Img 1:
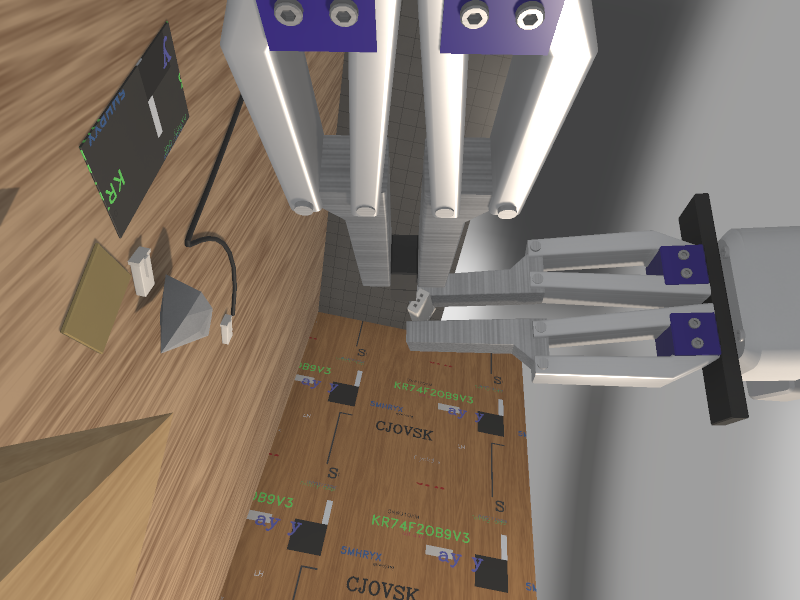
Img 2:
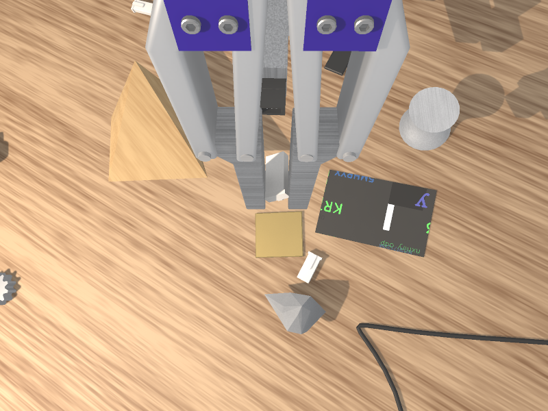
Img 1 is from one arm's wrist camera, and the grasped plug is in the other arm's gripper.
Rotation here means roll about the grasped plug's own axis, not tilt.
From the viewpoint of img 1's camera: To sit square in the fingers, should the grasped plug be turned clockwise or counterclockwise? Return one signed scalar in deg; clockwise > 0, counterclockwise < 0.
-31
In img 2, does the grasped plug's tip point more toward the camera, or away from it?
away
